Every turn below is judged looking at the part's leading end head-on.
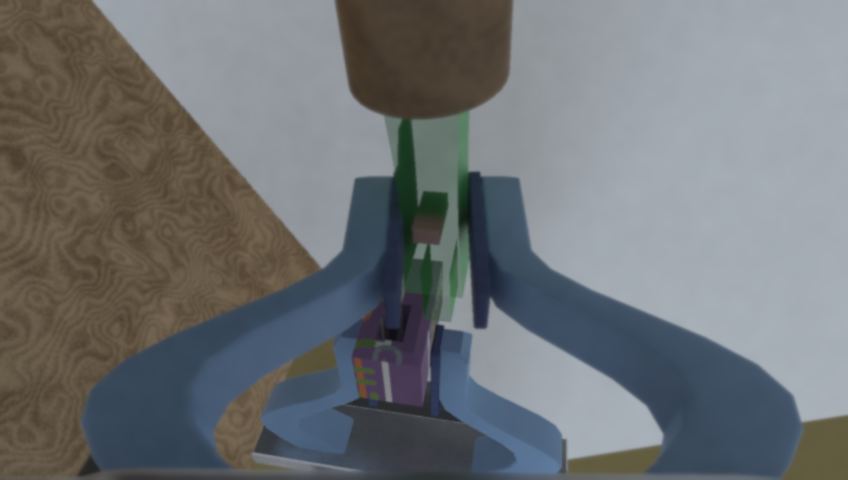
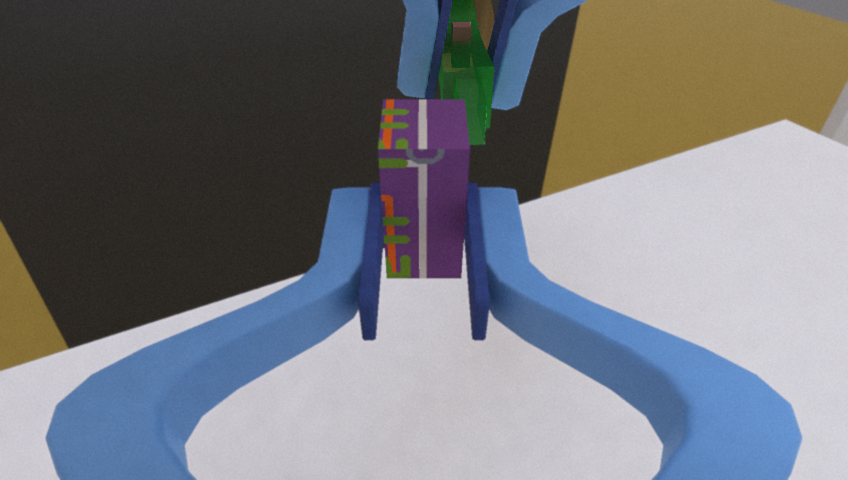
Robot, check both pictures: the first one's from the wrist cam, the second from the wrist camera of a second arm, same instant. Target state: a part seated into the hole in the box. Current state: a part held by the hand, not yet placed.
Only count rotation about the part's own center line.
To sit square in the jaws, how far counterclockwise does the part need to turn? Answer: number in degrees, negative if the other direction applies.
-10
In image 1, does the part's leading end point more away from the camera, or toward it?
Away
